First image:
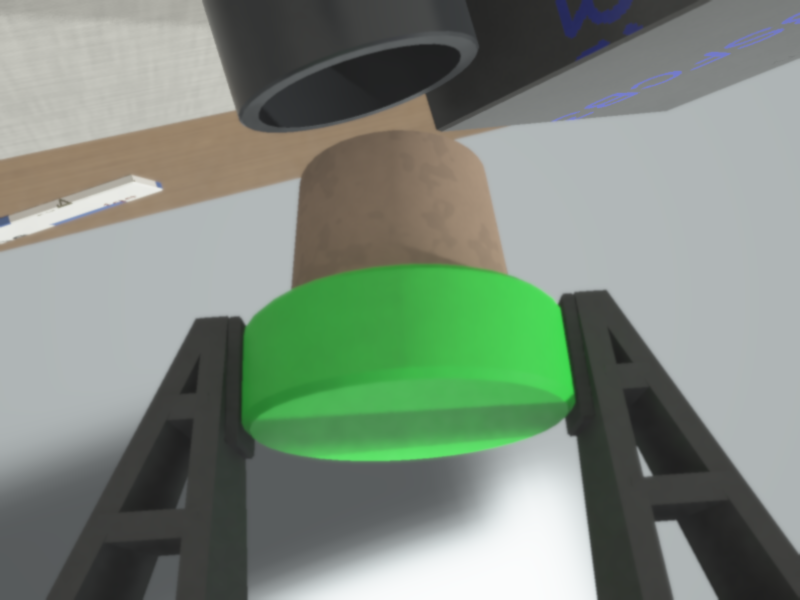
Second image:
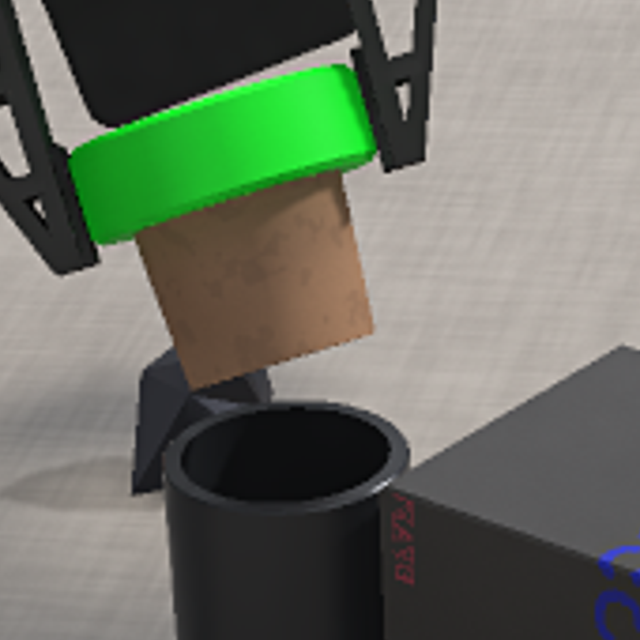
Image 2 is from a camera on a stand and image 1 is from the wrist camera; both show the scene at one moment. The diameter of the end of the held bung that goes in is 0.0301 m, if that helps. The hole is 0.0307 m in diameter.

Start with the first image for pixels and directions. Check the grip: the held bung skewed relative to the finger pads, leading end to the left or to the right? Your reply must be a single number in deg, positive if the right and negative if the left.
0
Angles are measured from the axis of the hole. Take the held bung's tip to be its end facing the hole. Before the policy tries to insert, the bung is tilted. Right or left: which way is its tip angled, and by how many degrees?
Right, 11 degrees
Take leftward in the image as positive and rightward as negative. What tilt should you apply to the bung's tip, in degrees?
11°
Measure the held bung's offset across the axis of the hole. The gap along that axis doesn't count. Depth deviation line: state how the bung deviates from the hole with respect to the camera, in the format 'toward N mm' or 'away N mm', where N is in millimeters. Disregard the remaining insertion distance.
away 1.1 mm
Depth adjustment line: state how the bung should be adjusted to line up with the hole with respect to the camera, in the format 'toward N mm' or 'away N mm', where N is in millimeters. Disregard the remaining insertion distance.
toward 1.1 mm
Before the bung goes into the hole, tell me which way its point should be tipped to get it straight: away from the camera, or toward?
Toward
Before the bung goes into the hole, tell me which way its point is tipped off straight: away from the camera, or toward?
Away
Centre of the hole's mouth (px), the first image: [360, 89]
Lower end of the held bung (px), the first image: [393, 187]
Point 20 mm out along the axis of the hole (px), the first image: [400, 221]
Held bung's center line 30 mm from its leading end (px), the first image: [406, 381]
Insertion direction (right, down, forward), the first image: [-0.29, -0.96, -0.02]
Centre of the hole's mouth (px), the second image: [285, 454]
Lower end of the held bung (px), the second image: [283, 362]
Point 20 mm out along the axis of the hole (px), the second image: [277, 325]
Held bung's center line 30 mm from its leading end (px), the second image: [221, 152]
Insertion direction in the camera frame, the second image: [0.06, 0.79, 0.61]
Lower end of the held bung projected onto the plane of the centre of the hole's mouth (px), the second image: [289, 457]
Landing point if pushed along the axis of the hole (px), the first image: [363, 90]
